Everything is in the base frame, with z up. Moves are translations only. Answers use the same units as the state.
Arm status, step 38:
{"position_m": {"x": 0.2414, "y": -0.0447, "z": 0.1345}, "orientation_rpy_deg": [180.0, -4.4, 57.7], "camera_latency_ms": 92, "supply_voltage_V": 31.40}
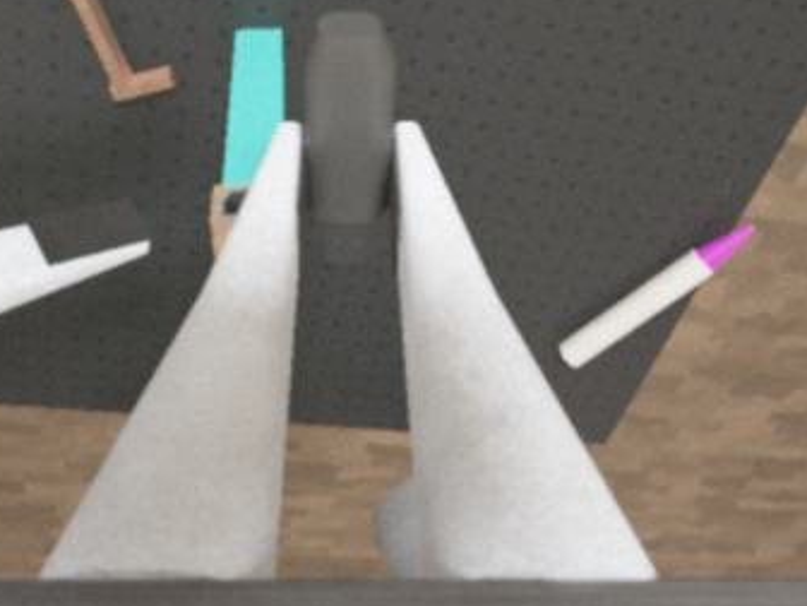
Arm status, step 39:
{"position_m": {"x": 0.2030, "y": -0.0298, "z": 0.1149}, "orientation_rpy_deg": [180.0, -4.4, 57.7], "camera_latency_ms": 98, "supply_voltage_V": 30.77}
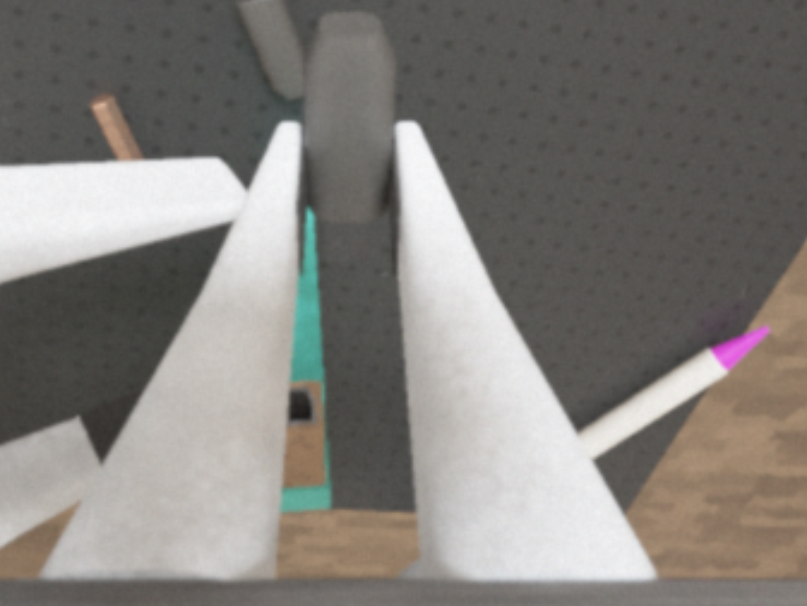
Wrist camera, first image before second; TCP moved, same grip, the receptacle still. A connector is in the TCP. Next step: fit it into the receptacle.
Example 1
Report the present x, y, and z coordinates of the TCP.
{"x": 0.2030, "y": -0.0298, "z": 0.1149}
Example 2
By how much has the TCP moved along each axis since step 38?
{"x": -0.0384, "y": 0.0149, "z": -0.0196}
